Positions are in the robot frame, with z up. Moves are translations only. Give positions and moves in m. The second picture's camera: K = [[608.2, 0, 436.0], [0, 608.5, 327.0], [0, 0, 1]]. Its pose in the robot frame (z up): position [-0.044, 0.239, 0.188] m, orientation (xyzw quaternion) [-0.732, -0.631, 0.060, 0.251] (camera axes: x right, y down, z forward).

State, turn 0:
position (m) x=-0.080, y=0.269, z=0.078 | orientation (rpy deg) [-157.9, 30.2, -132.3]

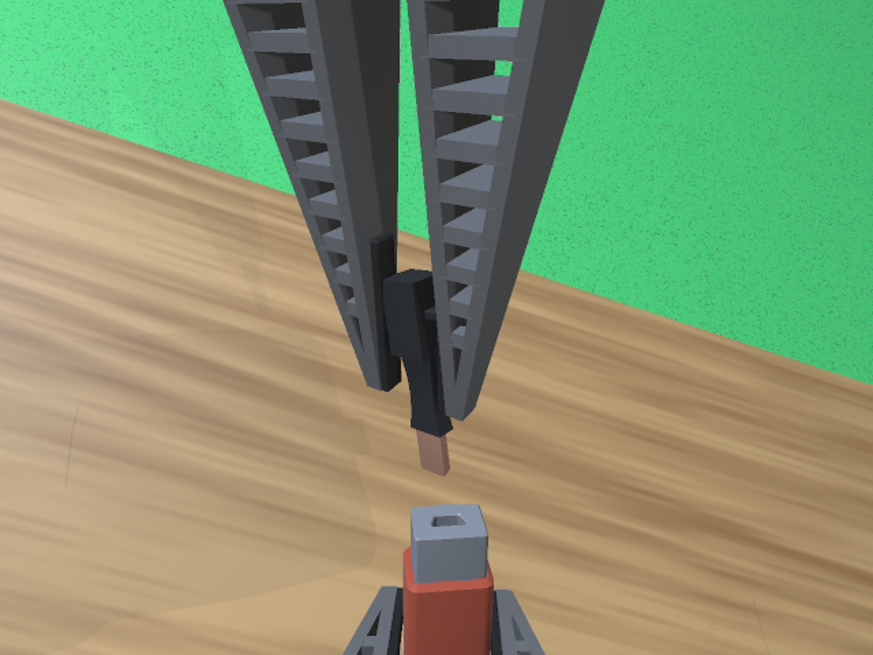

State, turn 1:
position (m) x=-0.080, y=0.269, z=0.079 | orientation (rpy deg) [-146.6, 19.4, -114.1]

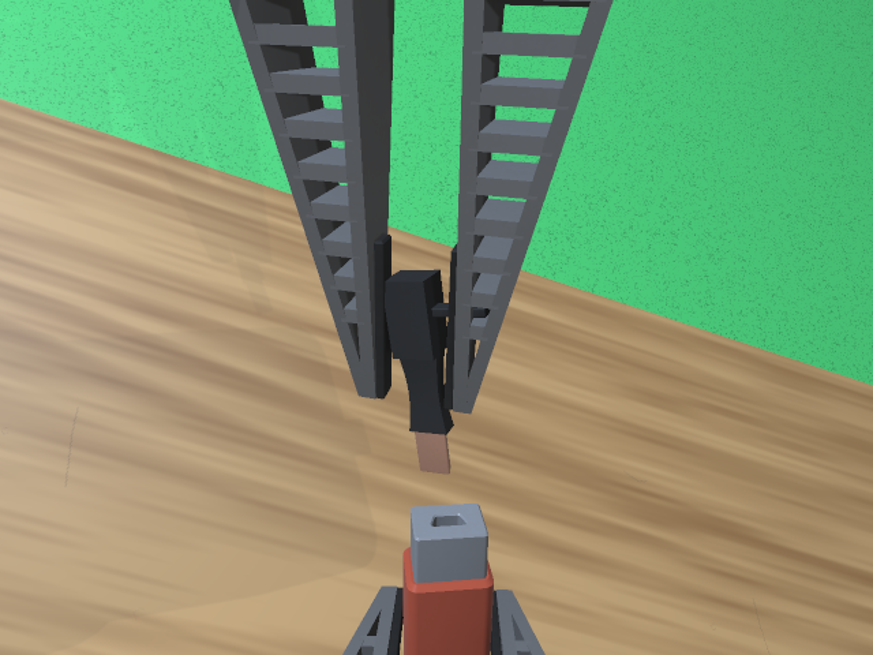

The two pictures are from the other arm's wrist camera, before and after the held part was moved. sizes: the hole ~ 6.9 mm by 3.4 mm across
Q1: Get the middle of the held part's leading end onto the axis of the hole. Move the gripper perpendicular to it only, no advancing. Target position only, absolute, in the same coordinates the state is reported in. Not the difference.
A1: x=-0.077, y=0.270, z=0.082
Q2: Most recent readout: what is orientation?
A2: [-146.6, 19.4, -114.1]
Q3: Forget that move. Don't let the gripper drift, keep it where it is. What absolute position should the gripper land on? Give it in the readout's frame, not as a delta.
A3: x=-0.080, y=0.269, z=0.079
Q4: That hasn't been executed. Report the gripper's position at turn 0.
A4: x=-0.080, y=0.269, z=0.078
